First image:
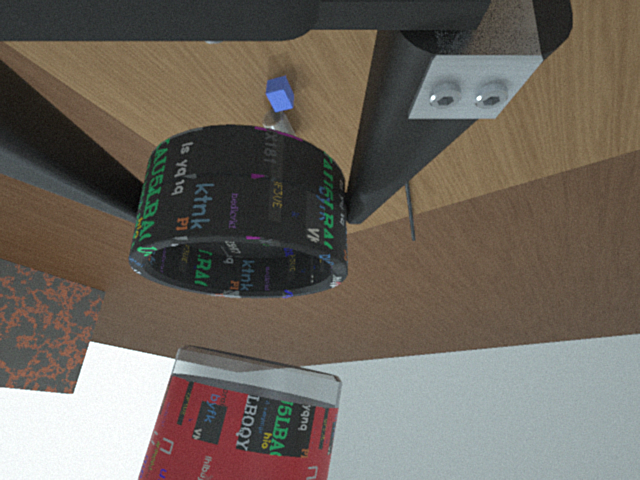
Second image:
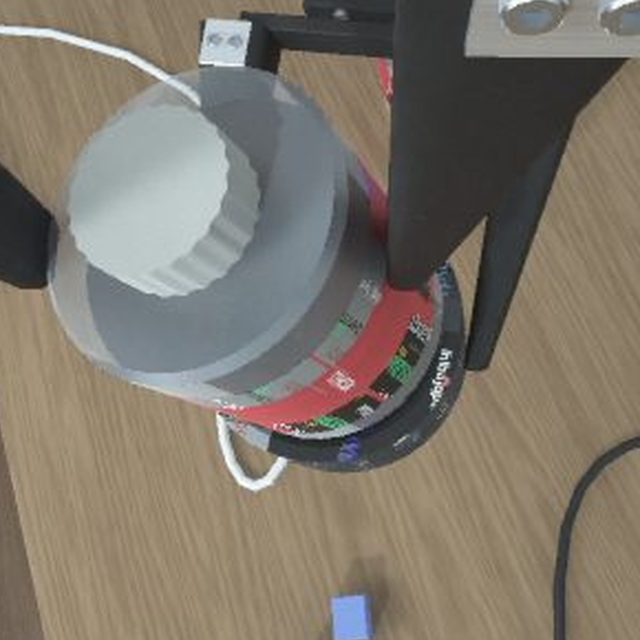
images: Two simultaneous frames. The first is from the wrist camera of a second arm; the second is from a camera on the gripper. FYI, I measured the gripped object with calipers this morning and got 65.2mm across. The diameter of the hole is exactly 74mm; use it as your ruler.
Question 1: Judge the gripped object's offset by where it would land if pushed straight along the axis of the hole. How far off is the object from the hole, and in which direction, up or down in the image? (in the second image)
8.2 mm down
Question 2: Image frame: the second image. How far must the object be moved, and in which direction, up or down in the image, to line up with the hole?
8.2 mm up
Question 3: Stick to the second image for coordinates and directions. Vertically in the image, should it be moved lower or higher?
Higher
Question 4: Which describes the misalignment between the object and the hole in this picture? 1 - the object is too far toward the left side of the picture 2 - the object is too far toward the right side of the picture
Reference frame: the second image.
2
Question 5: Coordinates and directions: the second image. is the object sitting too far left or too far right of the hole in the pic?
too far right
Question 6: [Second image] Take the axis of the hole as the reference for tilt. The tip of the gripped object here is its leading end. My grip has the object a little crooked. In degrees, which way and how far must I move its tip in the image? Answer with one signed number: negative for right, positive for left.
11°
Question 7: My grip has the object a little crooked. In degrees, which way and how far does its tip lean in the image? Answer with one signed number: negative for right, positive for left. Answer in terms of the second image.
-11°
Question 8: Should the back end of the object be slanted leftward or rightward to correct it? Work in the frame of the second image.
It should be slanted rightward.
